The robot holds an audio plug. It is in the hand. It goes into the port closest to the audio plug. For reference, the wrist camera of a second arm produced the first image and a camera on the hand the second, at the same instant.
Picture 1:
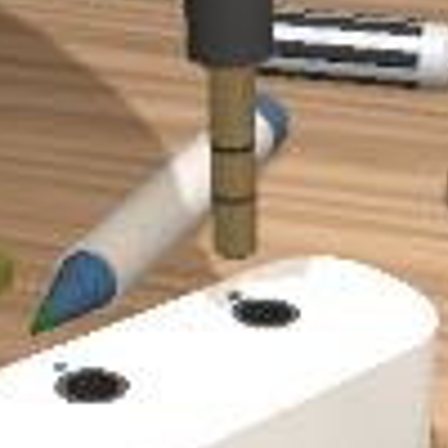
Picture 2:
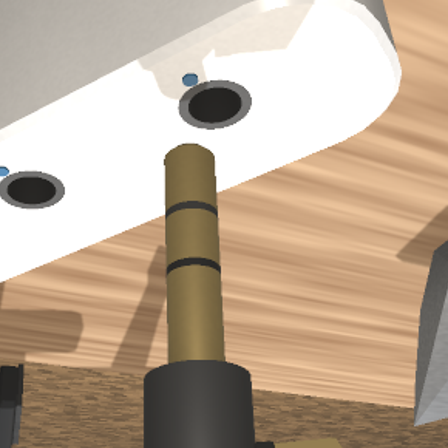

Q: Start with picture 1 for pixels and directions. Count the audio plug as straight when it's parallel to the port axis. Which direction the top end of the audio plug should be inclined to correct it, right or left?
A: It should be inclined to the right.
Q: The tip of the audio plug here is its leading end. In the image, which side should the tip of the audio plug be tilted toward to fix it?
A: Left
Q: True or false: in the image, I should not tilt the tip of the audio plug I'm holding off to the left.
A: False
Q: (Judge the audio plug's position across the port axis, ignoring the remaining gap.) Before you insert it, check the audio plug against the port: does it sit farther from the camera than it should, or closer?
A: Farther
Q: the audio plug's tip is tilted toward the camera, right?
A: no
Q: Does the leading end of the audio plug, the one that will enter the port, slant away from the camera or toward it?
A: away
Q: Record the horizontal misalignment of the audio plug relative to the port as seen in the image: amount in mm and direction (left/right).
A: 4 mm left
